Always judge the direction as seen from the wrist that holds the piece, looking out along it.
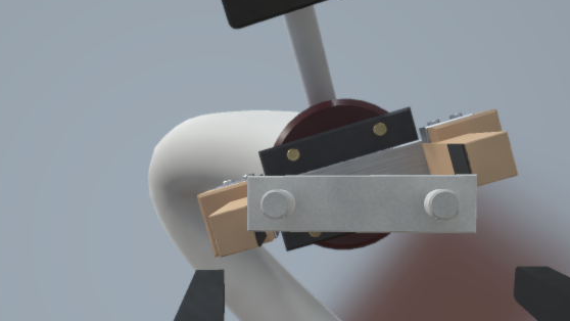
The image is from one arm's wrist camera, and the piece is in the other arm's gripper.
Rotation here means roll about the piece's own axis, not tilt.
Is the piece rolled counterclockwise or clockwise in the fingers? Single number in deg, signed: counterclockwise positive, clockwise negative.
+16
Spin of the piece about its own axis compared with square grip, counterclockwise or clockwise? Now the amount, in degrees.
counterclockwise, 16°
